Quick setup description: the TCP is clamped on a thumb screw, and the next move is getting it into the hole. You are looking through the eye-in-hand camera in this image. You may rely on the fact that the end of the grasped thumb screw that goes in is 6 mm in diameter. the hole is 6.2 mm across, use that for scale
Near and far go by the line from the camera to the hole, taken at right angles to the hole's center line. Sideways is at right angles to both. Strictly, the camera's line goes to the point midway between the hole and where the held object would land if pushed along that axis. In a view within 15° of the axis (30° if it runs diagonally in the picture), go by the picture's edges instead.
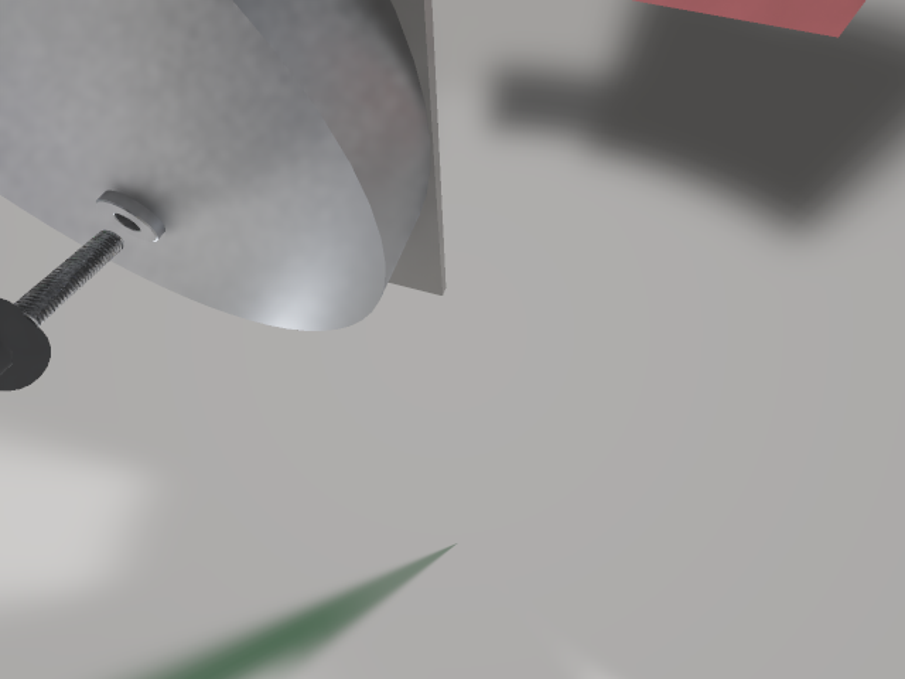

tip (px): (112, 239)
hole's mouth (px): (127, 222)
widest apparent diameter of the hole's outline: 30 px
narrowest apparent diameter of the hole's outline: 8 px
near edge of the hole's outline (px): (129, 219)
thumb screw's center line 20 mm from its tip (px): (56, 288)
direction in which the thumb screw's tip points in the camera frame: [0.04, -0.72, 0.69]
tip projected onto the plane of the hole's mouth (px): (126, 224)
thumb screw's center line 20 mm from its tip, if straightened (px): (55, 301)
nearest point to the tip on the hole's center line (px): (113, 237)
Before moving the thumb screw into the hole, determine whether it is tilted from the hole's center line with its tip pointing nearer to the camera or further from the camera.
further
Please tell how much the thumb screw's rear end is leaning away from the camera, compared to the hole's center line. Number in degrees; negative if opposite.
-21.6
